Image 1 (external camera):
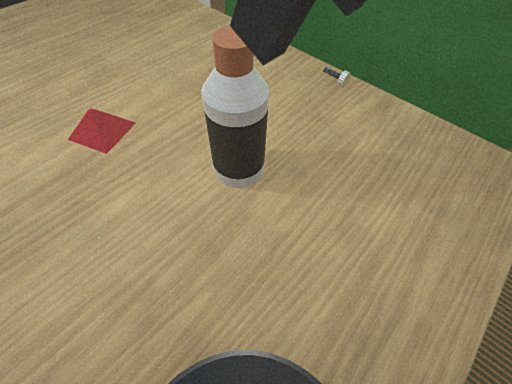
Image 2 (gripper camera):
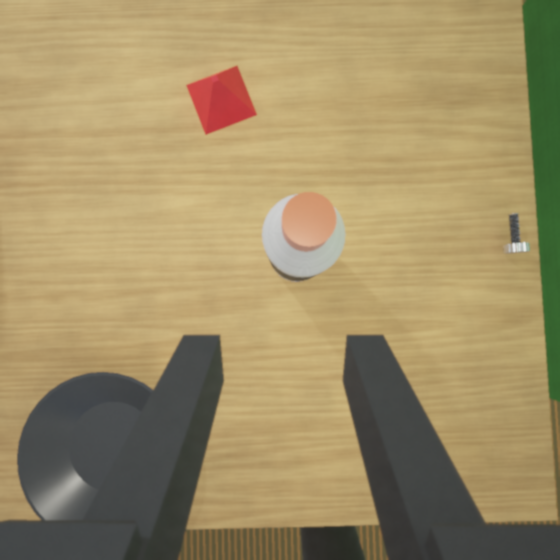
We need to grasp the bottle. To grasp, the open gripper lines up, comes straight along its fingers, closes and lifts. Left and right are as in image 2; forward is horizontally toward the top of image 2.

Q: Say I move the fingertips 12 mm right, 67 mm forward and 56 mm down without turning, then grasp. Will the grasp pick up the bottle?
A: Yes.

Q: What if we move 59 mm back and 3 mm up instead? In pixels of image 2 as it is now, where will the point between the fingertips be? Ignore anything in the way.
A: (284, 527)

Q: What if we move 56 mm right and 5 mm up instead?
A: (439, 362)

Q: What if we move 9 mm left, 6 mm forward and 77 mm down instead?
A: (268, 323)
